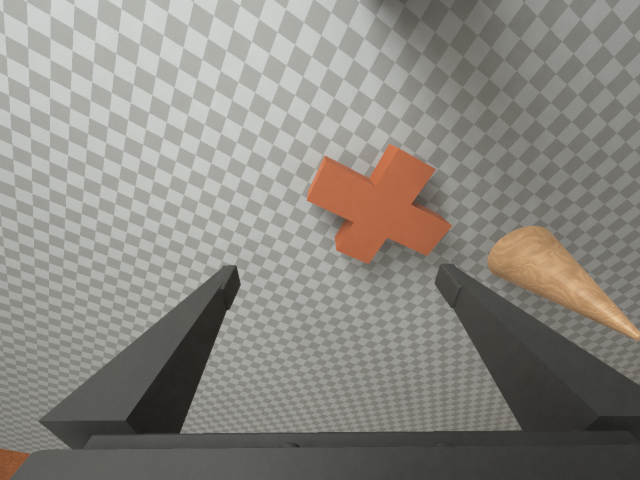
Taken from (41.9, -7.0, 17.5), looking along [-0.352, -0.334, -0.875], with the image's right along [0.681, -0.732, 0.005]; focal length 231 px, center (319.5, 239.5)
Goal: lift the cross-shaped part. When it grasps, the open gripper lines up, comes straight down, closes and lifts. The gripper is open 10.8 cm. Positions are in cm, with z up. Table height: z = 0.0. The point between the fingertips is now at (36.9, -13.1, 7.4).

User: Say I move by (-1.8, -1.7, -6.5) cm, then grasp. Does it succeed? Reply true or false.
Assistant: false

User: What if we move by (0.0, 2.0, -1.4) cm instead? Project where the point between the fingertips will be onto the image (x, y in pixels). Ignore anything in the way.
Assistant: (310, 239)

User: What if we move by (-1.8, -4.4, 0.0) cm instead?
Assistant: (366, 328)

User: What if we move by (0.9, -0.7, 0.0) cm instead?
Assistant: (358, 271)

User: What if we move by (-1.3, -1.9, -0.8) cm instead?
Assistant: (344, 295)

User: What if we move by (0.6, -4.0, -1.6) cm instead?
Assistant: (385, 286)

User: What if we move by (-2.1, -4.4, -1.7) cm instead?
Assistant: (359, 311)

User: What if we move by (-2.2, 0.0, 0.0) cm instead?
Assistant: (310, 297)

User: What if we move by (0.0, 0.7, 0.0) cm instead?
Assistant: (328, 267)
